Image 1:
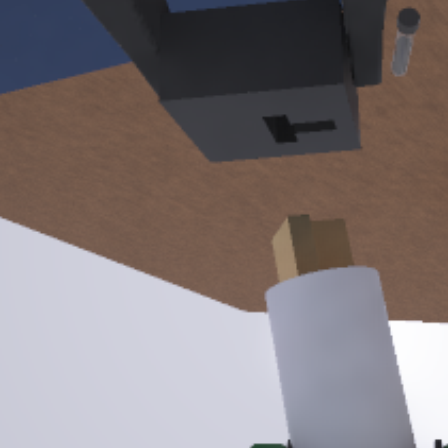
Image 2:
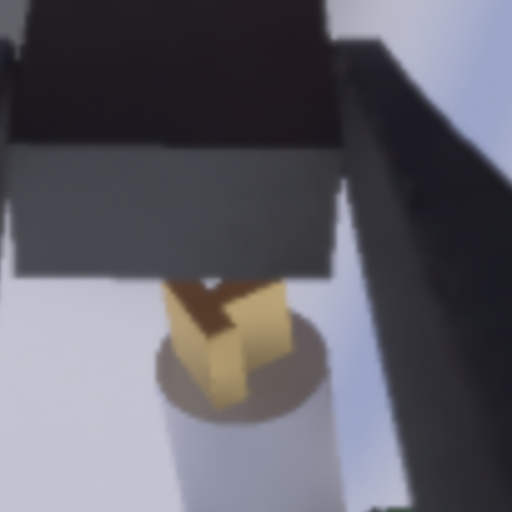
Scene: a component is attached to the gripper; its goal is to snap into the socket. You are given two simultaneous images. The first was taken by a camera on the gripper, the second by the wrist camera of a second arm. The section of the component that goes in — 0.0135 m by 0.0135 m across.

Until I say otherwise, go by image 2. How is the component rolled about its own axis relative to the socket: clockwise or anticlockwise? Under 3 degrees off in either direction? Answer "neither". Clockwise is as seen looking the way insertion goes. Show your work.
Across its tip, its midline runs from x=184, y=309 to x=274, y=272
Matched to the socket, that would run from x=179, y=295 to x=279, y=285
So it's rolled about 26° clockwise
So: clockwise

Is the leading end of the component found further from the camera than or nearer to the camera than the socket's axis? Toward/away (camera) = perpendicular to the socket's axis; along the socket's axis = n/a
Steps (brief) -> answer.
Image 2: tip at x=229, y=290, socket at x=230, y=181
Image 1: tip at x=310, y=224, socket at x=302, y=127
Let g be the gap along the axis, d the offset away from image 2's camera, and s the offset to the right in image 2
s ≈ 0.4 mm
In image 2 it looks 14.2 mm out along the axis: 0.78 g - 0.63 d = 14.2
In image 1 it looks 19.9 mm out along the axis: 0.91 g + 0.4 d - 0.08 s = 19.9
Solving: g = 20.6 mm, d = 3.0 mm
So: further

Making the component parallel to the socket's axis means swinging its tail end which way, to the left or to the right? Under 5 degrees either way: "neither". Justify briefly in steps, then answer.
Tip at x=229, y=290
30 mm back along its center line: x=254, y=444
If it were straight, that would be at x=223, y=445
The difference has a component of 31.4 px to the right
At about 7.2 px/mm, that's 31.4 / 7.2 = 4.4 mm
Its tail end leans asin(4.4 / 30) = 8° that way, so its tip points to the left
So: left
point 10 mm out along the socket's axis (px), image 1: x=303, y=172
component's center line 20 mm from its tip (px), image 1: x=328, y=318
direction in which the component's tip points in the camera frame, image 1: [-0.20, -0.94, 0.28]
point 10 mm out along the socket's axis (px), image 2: x=228, y=244
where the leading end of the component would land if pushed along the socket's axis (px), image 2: x=234, y=167
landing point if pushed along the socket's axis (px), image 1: x=307, y=133
